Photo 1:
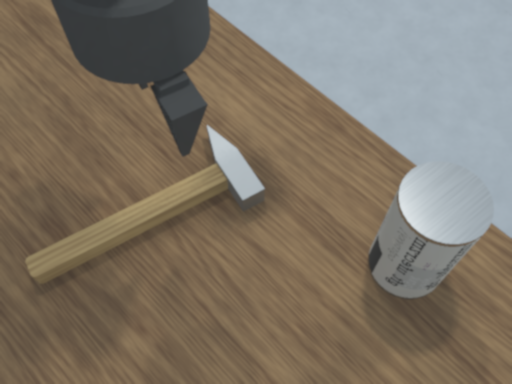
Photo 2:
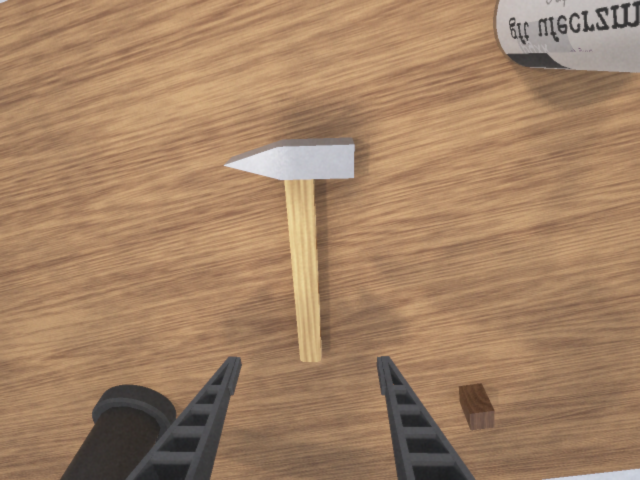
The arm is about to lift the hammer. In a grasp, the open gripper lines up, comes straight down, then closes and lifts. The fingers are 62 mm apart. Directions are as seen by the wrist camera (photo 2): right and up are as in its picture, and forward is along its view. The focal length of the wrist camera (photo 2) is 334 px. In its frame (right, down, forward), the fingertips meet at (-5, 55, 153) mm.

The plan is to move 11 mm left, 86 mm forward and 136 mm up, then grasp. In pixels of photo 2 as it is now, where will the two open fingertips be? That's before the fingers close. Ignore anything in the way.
(254, 127) and (341, 125)

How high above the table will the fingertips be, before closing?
5 mm

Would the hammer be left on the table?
Yes.

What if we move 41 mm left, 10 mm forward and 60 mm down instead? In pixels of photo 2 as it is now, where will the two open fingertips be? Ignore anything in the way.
(162, 475) and (288, 476)

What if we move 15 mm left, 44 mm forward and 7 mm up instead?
(233, 321) and (338, 321)

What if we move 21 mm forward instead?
(251, 345) and (369, 345)

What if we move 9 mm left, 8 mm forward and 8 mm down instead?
(226, 370) and (354, 370)

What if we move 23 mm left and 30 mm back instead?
(158, 390) and (326, 390)

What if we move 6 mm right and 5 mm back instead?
(252, 364) and (393, 364)

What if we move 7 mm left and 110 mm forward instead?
(265, 310) and (344, 309)
